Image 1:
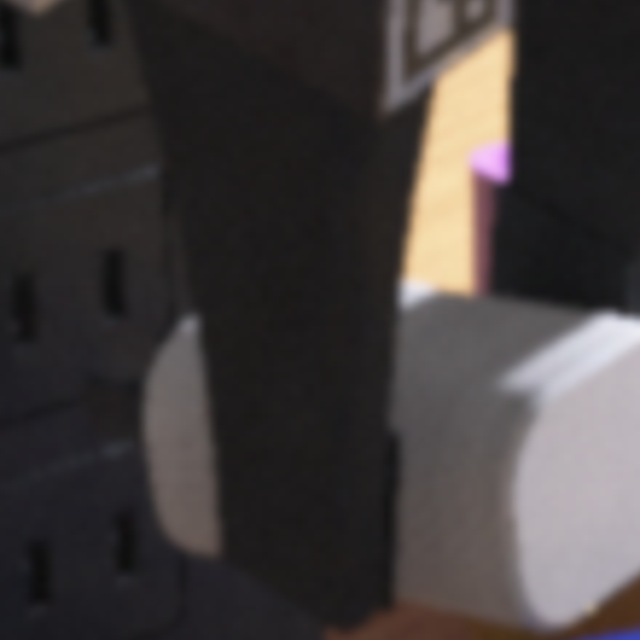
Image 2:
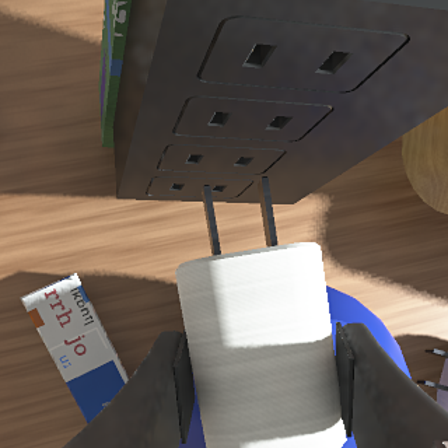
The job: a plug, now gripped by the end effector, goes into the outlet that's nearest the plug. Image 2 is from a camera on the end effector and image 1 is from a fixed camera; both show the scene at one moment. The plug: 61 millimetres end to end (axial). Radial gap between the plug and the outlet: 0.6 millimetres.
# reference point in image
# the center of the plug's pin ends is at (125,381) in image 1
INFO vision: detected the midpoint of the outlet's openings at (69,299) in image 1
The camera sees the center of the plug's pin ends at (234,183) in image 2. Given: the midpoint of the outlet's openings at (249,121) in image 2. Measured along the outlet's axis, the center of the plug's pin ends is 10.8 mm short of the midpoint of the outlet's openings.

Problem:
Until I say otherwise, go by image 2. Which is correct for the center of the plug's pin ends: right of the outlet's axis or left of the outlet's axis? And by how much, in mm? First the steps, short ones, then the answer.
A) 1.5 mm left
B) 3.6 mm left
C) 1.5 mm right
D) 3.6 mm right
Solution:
Tip at (234,183), outlet at (249,121)
Gap along the axis ≈ 10.8 mm
Pushed straight in, it lands at (232,131)
Its miss has a component of 17.0 px left
Scale that way ≈ 4.72 px/mm
Offset = 17.0 / 4.72 = 3.6 mm
=> B
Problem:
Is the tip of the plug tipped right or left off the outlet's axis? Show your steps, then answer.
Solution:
Tip at (234,183)
50 mm back along its center line: (269,406)
If it were straight, that would be at (239,410)
The difference has a component of 29.6 px right
At about 4.29 px/mm, that's 29.6 / 4.29 = 6.9 mm
Its back end leans asin(6.9 / 50) = 8° that way, so its tip points left
=> left
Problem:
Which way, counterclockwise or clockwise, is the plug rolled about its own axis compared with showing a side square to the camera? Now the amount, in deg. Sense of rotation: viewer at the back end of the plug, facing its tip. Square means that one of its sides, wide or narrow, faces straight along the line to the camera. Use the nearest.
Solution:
8° clockwise
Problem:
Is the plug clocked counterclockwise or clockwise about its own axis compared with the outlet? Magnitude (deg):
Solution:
7° counterclockwise
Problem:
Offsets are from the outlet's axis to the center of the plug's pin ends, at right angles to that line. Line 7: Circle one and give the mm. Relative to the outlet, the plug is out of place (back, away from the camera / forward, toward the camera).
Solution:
Back, away from the camera, 5.9 mm
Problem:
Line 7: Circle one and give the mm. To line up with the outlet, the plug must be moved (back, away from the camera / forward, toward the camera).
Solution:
Forward, toward the camera, 5.9 mm
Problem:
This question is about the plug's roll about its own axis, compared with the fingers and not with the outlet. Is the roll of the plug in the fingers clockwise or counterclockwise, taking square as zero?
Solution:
clockwise
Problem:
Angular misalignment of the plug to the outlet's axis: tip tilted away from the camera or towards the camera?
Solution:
towards
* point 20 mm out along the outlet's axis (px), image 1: (196,333)
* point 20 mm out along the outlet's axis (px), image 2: (251,222)
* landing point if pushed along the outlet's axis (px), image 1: (58,362)
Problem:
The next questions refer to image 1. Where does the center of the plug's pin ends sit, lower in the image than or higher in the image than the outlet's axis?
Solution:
lower
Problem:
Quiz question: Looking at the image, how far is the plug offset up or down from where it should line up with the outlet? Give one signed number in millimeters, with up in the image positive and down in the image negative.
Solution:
-6.9 mm
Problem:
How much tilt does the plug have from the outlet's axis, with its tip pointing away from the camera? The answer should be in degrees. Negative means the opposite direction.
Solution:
-7
